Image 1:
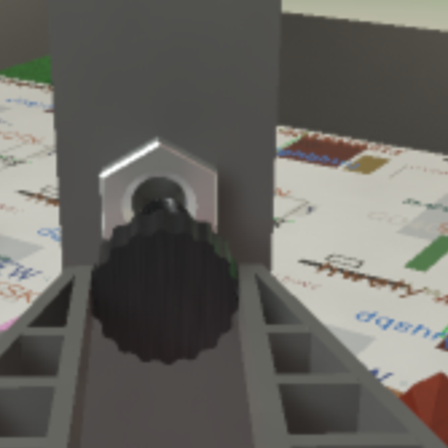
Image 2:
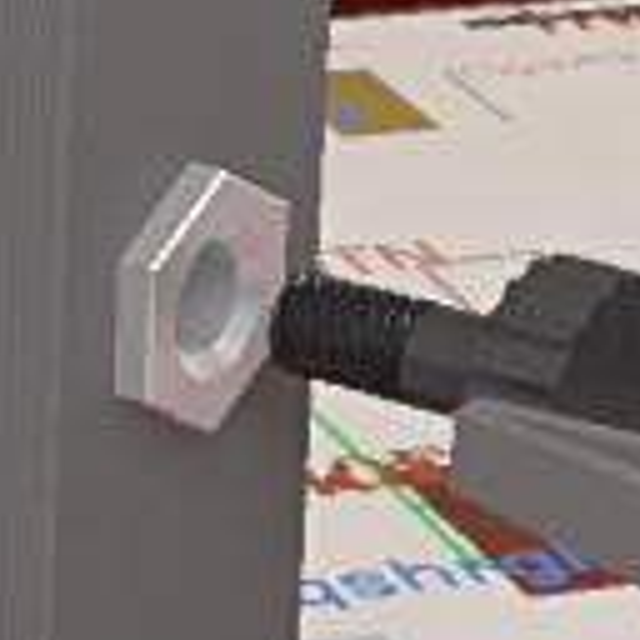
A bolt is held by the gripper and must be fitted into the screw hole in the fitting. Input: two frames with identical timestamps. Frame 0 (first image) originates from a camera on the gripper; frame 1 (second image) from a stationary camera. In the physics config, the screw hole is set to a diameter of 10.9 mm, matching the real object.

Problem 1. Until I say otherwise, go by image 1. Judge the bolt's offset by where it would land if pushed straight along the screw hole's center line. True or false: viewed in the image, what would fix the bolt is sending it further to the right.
False

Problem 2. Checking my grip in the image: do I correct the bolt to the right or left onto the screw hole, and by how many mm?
Left, 1 mm

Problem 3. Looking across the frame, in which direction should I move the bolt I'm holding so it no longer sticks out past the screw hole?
To the left.
